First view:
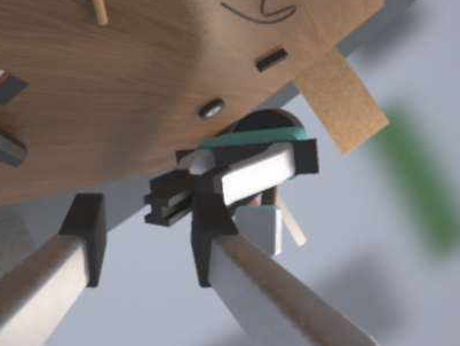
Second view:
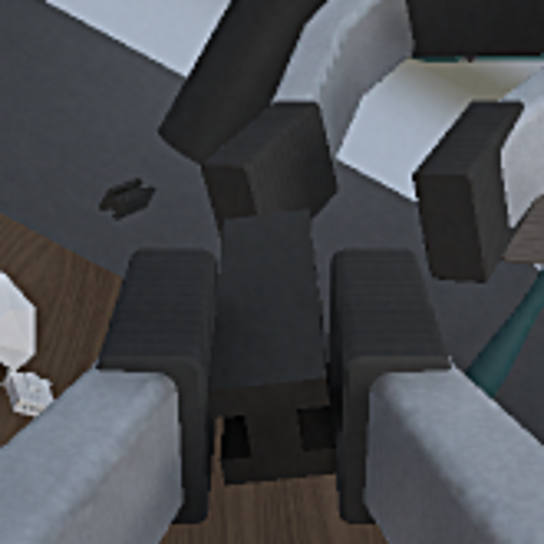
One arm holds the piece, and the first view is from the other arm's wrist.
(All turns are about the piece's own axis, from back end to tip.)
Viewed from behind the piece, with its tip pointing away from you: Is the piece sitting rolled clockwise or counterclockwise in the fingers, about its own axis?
counterclockwise

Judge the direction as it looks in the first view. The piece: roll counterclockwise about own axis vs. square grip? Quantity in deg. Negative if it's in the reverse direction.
-8
